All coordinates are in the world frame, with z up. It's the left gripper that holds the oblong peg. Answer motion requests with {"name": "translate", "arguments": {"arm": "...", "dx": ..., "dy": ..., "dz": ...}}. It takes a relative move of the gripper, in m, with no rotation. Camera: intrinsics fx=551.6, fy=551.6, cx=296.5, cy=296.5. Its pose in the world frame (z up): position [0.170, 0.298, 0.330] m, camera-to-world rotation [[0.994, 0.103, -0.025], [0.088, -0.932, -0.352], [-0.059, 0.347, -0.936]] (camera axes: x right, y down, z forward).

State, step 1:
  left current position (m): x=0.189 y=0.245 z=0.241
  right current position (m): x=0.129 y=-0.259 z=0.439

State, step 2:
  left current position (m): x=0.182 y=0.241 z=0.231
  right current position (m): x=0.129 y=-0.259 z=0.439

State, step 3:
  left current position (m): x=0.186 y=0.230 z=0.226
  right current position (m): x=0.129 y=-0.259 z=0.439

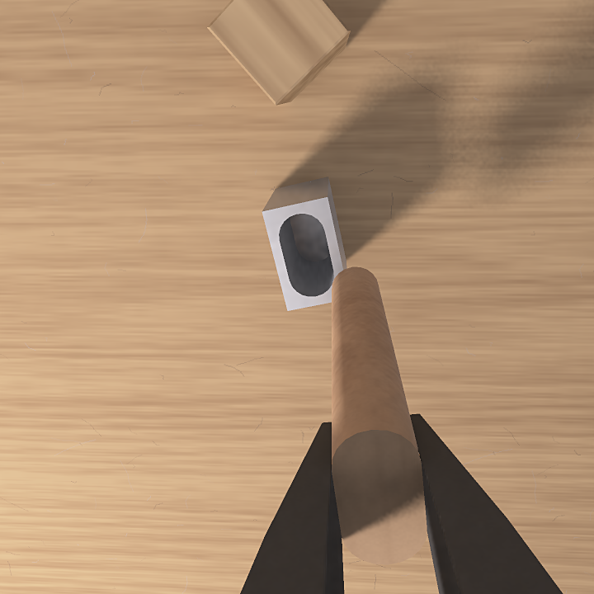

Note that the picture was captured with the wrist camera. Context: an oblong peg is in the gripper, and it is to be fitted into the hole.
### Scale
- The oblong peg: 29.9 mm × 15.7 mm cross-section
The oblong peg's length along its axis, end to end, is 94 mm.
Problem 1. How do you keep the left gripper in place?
{"name": "translate", "arguments": {"arm": "left", "dx": 0.000, "dy": 0.000, "dz": 0.000}}
